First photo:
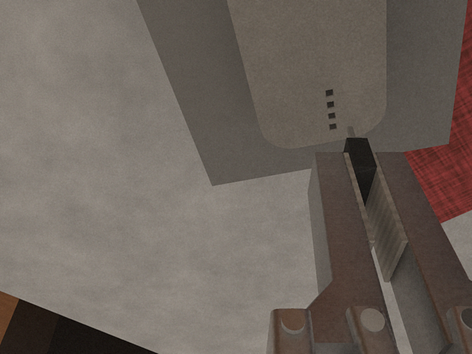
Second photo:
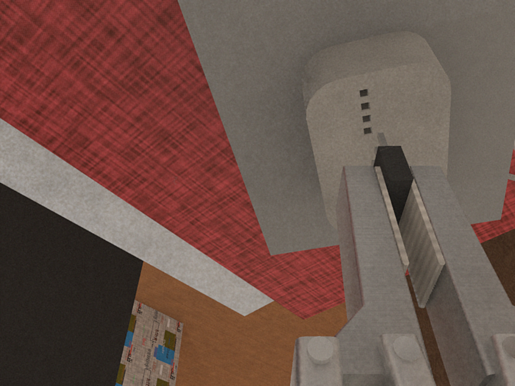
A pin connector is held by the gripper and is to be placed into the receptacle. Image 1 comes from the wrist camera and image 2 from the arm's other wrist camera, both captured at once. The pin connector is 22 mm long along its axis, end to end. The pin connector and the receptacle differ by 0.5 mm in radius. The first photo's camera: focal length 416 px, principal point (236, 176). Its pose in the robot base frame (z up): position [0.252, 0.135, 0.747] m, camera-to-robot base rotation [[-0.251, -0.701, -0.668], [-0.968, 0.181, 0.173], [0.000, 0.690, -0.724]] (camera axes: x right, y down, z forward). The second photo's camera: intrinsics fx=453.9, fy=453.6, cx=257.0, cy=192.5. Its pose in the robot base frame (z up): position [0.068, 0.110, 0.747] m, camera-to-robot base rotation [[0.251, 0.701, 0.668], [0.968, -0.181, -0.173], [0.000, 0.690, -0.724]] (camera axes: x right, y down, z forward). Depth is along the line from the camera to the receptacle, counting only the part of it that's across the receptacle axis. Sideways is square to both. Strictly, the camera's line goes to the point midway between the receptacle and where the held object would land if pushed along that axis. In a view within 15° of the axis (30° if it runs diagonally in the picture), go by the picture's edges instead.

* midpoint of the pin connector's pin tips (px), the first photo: (345, 147)
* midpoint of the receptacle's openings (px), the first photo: (331, 110)
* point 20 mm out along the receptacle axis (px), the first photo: (341, 145)
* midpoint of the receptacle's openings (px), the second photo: (365, 113)
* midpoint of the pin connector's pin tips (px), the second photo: (375, 155)
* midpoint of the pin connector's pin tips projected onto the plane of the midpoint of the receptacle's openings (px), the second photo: (363, 114)
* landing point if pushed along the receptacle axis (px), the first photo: (334, 109)
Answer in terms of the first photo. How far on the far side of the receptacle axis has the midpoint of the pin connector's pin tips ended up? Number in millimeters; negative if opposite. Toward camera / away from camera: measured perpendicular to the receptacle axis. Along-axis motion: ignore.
-0.2
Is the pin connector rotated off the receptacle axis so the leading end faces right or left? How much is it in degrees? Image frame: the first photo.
1° right
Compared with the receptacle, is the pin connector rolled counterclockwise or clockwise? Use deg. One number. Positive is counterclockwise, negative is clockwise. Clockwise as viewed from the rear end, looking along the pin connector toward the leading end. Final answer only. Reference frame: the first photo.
-14
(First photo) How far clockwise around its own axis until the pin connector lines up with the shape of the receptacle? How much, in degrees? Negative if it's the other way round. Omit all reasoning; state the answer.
-14
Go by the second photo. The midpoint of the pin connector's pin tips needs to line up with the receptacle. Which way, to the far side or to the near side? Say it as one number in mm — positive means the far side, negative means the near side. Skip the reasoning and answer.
-0.2
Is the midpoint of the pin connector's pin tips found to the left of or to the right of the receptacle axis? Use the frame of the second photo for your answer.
left
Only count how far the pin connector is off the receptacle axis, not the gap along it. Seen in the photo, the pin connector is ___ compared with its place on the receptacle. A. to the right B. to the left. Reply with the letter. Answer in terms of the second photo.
B
